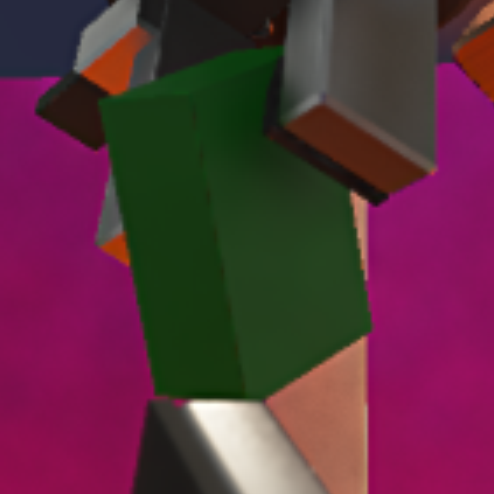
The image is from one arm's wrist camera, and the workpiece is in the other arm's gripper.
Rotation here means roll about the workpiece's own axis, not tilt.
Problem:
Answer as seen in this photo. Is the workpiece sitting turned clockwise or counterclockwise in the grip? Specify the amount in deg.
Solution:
27° clockwise
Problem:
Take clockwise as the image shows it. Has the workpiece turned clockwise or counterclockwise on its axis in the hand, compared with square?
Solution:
clockwise
